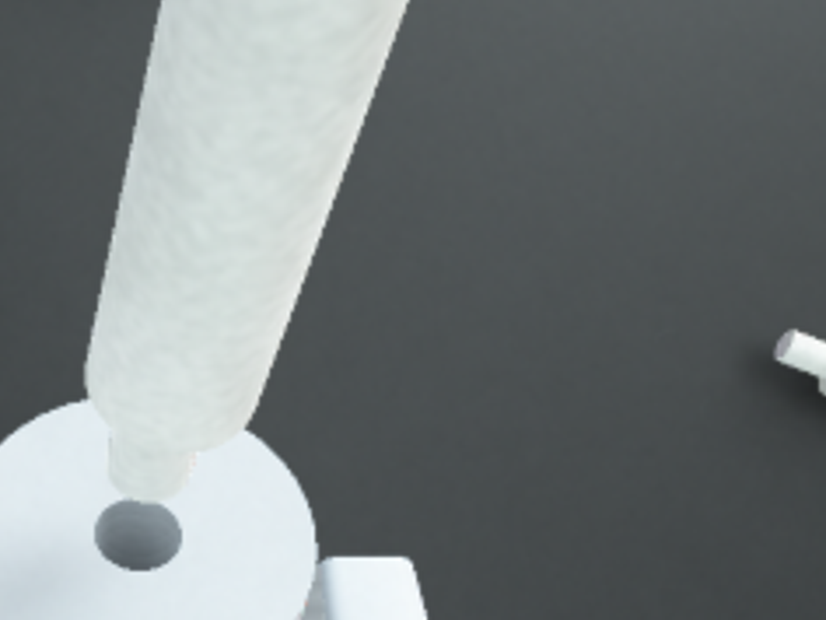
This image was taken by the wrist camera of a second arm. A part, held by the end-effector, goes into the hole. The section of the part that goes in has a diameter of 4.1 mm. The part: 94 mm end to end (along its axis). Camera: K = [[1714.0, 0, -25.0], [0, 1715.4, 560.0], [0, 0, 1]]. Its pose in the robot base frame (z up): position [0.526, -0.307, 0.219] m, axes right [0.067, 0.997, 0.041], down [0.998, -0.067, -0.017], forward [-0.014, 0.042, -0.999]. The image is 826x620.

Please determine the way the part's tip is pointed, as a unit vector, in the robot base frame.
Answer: [0.45, -0.06, -0.89]
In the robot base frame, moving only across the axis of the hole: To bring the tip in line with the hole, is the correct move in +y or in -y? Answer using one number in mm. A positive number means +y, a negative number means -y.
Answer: 0.0
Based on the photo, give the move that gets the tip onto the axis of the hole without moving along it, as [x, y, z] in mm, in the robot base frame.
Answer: [0.0, 0.0, 0.0]
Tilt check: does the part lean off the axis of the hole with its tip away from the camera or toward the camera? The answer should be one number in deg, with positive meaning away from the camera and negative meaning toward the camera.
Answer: 5
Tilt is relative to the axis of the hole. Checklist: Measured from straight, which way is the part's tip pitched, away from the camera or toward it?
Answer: The tip is pitched 5° away from the camera.
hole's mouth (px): (138, 534)
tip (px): (146, 467)
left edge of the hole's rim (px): (94, 528)
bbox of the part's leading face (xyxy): [104, 431, 189, 504]
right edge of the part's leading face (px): (189, 474)
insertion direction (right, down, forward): [0.00, 0.55, 0.83]
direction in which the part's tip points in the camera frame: [-0.06, 0.47, 0.88]
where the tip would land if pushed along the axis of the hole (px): (137, 534)
